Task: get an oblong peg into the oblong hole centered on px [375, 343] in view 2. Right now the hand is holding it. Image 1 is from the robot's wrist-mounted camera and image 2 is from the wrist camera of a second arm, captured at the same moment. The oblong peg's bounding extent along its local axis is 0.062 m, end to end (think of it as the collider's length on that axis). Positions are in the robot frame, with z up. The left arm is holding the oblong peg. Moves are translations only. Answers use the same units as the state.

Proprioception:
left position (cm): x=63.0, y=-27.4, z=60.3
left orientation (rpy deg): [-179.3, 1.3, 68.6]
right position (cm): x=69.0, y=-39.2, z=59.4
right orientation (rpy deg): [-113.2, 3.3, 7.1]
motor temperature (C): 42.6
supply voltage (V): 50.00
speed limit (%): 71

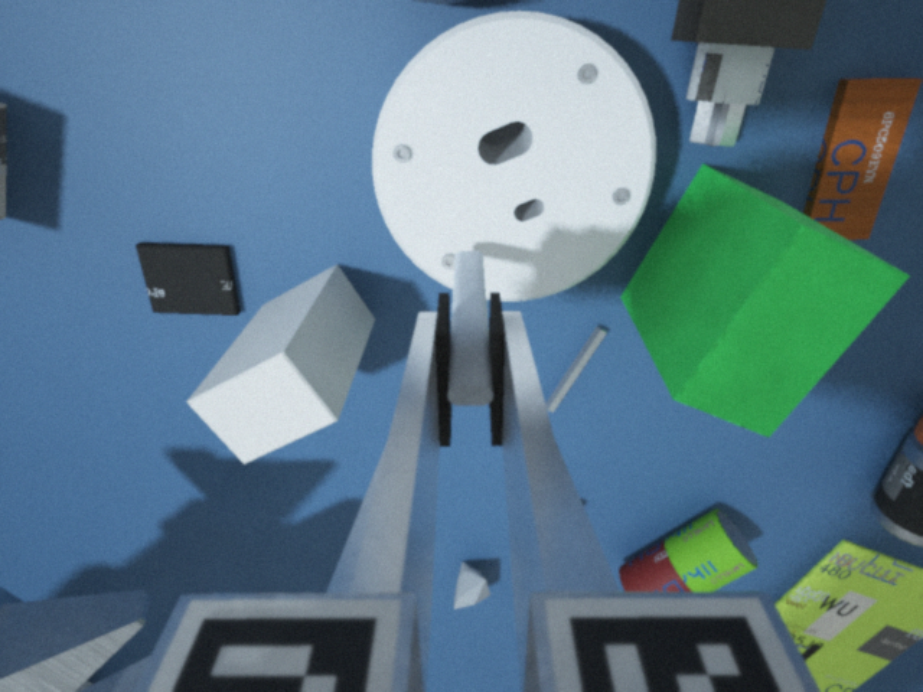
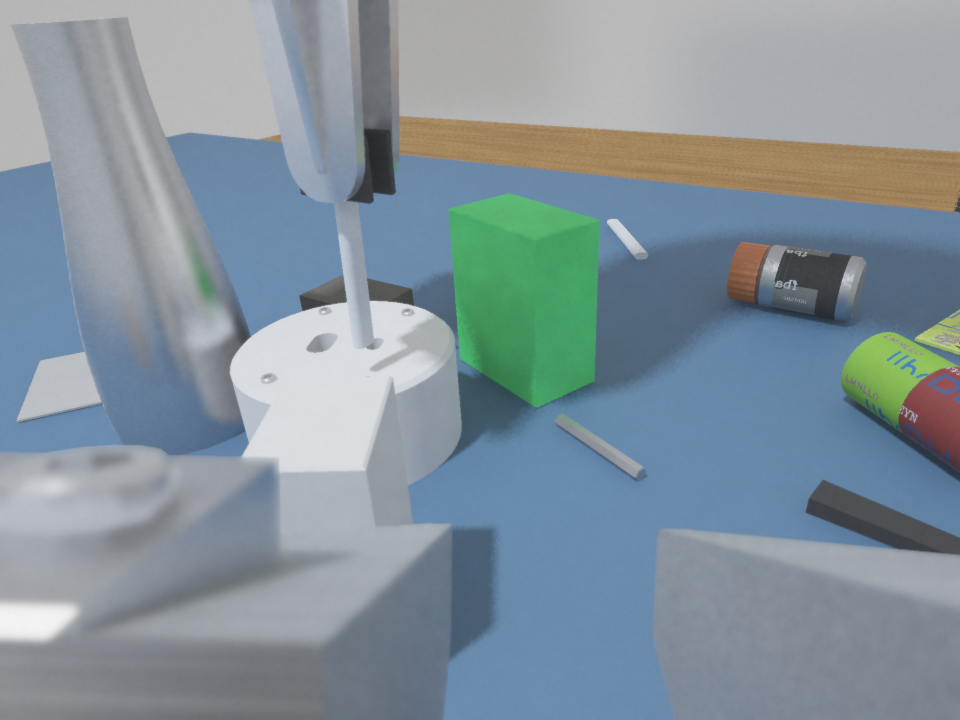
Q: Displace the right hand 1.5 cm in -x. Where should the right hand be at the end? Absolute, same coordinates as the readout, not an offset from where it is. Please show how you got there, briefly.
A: Now at x=69.0, y=-39.2, z=59.4
Move by x=-1.5, y=0.0, z=0.0
x: 69.0 - 1.5 = 67.5
y: -39.2 + 0.0 = -39.2
z: 59.4 + 0.0 = 59.4
=> x=67.5, y=-39.2, z=59.4
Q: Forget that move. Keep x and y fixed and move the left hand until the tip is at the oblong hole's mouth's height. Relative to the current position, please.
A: x=0.0, y=0.0, z=-1.0
